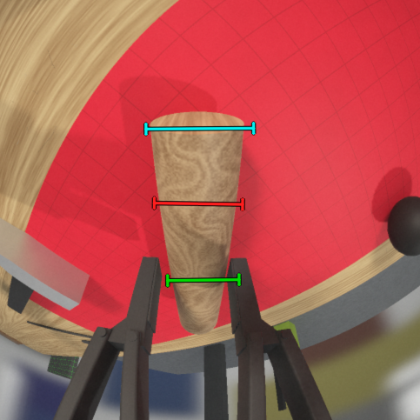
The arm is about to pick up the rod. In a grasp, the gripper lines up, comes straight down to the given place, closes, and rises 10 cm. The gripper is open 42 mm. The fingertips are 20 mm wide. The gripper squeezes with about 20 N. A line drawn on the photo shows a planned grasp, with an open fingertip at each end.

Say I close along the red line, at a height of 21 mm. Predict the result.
It's held firmly, and lifts cleanly.
